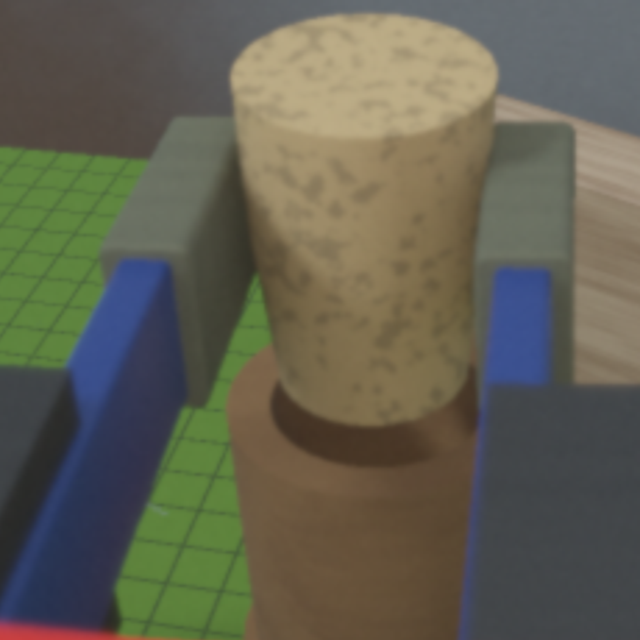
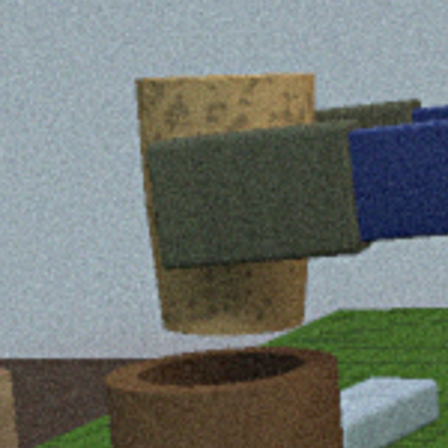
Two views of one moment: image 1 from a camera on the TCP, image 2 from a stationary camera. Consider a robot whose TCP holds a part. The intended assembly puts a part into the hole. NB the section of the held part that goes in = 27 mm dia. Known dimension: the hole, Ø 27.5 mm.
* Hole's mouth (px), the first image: x=379, y=398
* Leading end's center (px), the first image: x=373, y=364
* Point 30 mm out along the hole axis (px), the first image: x=368, y=188
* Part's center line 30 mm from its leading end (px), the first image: x=366, y=149
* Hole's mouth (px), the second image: x=221, y=368
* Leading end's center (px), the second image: x=233, y=324
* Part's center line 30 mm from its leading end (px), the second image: x=227, y=138
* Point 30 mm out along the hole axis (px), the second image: x=204, y=186
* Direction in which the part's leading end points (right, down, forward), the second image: [0.03, 0.98, 0.21]
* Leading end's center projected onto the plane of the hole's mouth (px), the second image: x=237, y=368
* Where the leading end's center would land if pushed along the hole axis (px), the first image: x=376, y=412

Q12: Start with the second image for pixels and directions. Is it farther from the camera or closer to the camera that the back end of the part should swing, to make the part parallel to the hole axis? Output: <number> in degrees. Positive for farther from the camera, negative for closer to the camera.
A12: 0

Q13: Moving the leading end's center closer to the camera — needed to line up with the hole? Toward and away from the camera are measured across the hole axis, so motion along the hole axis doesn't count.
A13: No

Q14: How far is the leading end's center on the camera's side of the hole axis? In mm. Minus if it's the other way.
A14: 1.1

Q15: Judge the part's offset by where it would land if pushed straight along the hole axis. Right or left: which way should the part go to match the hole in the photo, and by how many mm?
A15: Left, 2.7 mm

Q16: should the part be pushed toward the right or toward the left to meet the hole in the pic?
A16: toward the left
